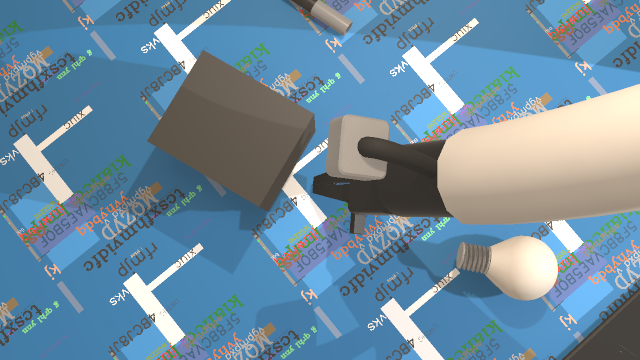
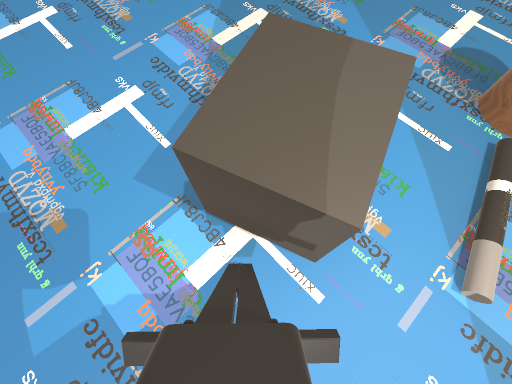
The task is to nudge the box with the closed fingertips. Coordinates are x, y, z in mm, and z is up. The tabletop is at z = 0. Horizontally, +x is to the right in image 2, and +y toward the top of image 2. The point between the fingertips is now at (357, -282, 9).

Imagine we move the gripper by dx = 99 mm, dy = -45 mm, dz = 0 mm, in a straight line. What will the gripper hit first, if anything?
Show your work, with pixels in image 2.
Path of the gripper's tip: (240, 267) to (398, 342)
Height above the table: 9 mm to 9 mm
Nothing is in the way.
Answer: Nothing
